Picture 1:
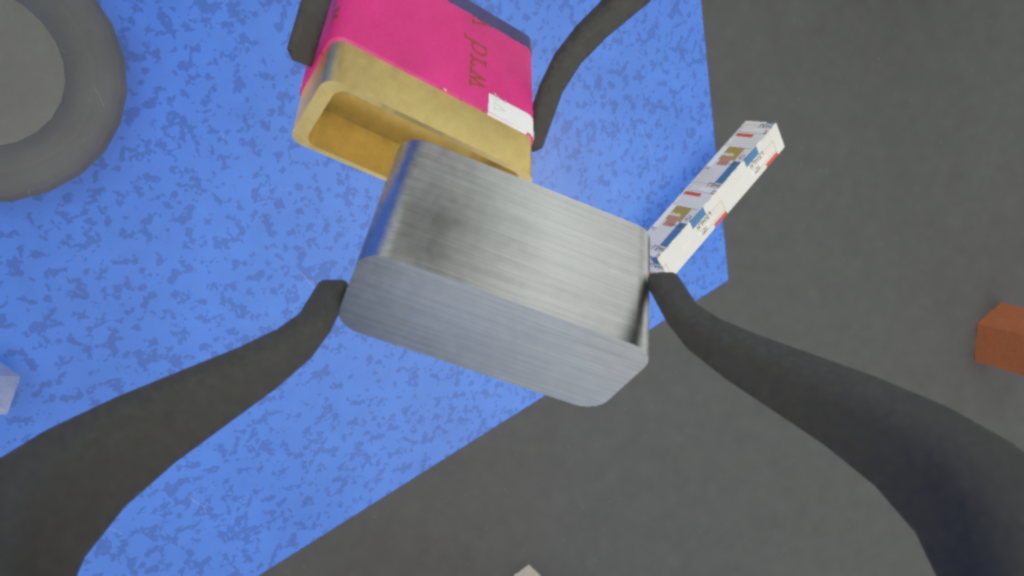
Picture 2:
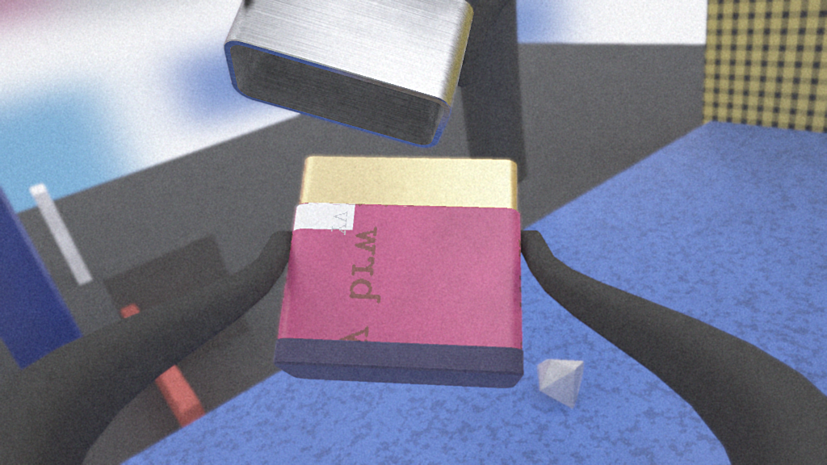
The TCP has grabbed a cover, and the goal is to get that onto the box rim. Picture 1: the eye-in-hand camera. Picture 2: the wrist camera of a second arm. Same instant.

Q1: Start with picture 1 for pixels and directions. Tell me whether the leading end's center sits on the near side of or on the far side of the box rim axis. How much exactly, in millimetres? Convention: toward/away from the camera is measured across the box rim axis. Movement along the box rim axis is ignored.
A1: 0.2 mm to the far side
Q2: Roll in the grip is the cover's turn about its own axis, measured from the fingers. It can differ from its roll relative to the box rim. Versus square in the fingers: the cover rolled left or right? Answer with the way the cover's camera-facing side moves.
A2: Right
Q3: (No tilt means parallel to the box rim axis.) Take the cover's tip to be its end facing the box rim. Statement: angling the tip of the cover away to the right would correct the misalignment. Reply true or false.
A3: false
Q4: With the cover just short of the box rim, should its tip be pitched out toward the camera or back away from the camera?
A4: Out toward the camera
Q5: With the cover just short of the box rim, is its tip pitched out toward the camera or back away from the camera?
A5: Back away from the camera
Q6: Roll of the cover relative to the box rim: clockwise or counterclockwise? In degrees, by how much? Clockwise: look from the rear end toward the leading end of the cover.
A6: 13° counterclockwise
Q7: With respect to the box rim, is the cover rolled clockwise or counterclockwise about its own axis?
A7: Counterclockwise
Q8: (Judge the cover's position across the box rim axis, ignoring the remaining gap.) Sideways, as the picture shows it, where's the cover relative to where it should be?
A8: Too far right
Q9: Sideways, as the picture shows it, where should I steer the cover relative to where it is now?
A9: Further left
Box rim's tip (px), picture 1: (416,159)
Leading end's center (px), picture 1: (513,222)
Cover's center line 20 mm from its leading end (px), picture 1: (501,287)
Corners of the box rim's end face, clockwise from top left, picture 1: (325,75), (537,178), (488,224), (287,139)
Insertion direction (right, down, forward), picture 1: [0.00, -0.83, 0.55]
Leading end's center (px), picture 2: (337,99)
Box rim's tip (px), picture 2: (411,178)
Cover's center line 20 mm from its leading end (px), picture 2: (355,42)
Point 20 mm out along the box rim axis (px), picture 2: (415,118)
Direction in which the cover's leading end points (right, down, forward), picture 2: [-0.22, 0.91, -0.36]
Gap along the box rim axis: 18.1 mm
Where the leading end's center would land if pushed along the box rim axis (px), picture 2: (330,156)
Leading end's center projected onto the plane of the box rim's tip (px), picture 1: (513,165)
